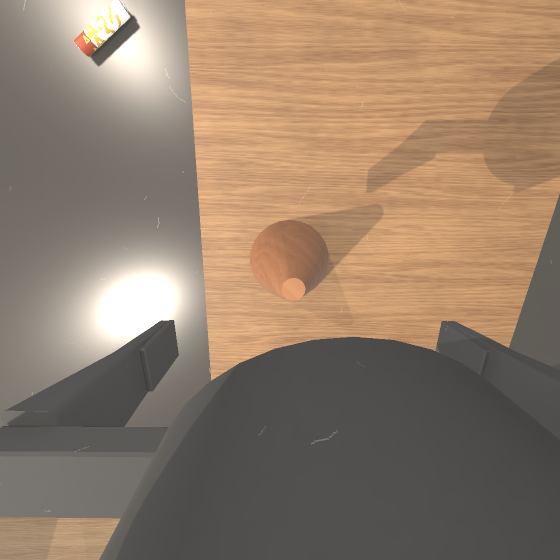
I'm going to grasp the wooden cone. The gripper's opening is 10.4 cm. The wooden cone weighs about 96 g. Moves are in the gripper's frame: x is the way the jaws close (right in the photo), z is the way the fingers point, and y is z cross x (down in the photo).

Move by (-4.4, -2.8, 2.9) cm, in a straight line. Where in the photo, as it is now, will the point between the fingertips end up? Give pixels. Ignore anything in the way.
(211, 255)

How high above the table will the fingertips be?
11.0 cm

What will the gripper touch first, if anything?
Nothing
